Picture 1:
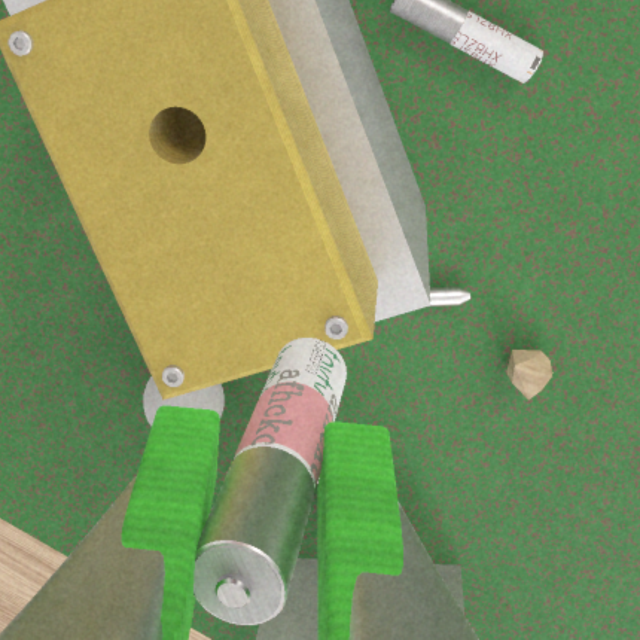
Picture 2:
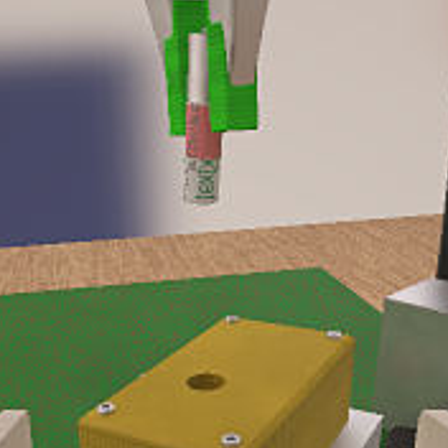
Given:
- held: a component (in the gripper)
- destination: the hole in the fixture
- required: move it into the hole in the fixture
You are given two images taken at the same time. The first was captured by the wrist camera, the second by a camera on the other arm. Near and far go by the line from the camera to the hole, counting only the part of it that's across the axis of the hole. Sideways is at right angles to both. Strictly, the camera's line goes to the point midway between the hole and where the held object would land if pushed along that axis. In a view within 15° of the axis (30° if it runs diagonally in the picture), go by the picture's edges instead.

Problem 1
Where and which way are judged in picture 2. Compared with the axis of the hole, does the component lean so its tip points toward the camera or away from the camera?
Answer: Away

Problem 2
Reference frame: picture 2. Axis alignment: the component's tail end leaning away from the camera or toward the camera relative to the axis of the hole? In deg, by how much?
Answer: Toward, 2 degrees

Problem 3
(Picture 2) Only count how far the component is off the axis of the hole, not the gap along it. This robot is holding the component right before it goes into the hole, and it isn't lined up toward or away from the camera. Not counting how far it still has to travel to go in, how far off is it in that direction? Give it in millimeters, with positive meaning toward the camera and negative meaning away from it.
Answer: -38.9 mm

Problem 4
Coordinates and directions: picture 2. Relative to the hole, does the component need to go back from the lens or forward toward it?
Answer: Forward toward the lens, 38.9 mm.

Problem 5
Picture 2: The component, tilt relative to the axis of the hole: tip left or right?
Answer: Left

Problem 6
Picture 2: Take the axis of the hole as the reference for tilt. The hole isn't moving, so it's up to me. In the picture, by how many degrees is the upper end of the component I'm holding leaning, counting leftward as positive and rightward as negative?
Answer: -4°

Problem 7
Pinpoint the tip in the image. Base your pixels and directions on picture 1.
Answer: (311, 368)

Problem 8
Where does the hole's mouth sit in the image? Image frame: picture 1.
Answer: (177, 135)

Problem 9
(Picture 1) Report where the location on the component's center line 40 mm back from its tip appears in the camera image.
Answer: (245, 558)

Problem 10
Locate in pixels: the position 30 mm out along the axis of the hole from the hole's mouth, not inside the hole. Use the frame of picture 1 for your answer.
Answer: (129, 178)

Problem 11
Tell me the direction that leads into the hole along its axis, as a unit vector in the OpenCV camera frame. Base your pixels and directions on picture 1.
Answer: [0.17, -0.29, 0.94]

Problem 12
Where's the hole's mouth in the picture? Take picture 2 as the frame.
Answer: (205, 381)

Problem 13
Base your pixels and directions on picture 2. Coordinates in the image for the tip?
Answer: (201, 201)

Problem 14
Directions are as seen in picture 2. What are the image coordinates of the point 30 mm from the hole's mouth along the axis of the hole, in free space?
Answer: (203, 276)

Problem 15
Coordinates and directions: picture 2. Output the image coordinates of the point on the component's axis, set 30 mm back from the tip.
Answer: (205, 91)

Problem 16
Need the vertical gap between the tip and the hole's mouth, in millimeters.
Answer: 42.0 mm

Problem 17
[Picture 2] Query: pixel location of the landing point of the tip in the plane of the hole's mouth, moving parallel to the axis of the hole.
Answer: (204, 331)

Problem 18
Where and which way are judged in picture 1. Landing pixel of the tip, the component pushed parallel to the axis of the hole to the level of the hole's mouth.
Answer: (334, 264)
